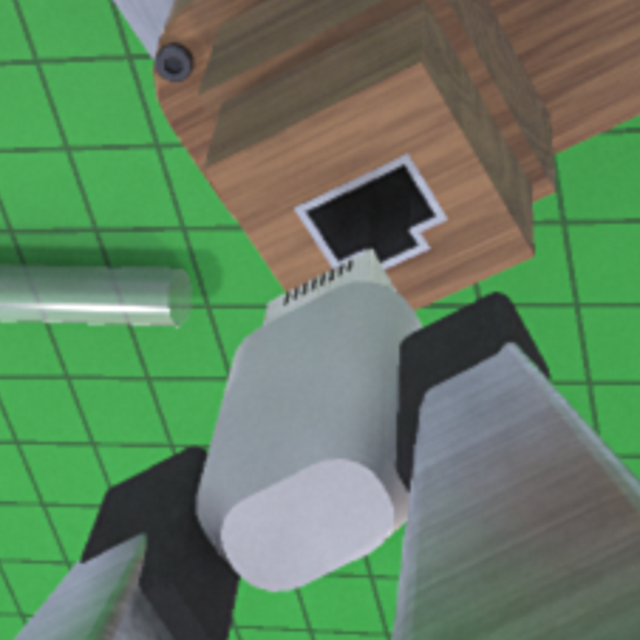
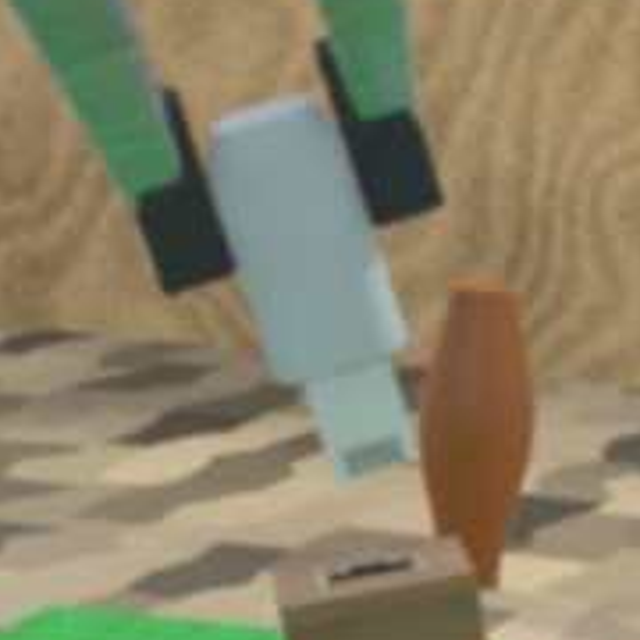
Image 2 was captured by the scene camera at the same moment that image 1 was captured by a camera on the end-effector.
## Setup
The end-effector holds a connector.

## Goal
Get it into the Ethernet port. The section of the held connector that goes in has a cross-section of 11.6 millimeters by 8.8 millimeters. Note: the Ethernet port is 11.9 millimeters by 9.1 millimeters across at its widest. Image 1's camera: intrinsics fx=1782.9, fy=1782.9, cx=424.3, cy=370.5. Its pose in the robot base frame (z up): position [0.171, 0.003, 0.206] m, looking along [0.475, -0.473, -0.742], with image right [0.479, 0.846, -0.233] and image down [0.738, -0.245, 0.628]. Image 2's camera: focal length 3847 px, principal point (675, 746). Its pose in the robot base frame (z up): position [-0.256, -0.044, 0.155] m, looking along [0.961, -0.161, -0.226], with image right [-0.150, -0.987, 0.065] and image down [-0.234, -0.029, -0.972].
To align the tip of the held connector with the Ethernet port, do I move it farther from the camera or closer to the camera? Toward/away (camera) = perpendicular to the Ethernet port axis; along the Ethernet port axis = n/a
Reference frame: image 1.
closer
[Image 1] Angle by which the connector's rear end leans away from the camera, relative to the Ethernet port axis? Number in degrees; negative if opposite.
-12
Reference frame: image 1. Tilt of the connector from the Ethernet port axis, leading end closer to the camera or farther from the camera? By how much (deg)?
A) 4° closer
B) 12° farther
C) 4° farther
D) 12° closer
B
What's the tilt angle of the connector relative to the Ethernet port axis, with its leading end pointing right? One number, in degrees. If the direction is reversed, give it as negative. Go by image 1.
0
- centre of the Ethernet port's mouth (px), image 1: (370, 213)
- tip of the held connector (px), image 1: (336, 302)
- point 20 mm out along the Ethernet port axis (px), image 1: (359, 315)
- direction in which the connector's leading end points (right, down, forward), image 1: [0.00, -0.37, 0.93]
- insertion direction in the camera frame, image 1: [0.03, -0.55, 0.83]
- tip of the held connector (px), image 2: (375, 463)
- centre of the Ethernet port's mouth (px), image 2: (370, 571)
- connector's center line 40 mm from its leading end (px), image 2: (282, 181)
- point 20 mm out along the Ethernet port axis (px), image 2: (341, 424)
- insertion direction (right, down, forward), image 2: [0.17, 0.95, 0.26]
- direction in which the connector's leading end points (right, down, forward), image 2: [0.26, 0.86, 0.43]
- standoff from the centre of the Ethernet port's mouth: 14.0 mm
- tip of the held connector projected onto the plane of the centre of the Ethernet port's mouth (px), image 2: (395, 565)
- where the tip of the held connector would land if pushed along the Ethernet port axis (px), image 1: (345, 233)
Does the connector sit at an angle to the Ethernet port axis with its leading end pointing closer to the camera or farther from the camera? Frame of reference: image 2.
farther
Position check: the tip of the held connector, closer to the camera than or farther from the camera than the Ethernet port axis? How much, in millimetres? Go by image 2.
farther, 0.9 mm
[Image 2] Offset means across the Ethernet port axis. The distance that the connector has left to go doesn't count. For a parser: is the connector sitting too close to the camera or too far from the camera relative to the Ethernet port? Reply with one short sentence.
It is too far from the camera.
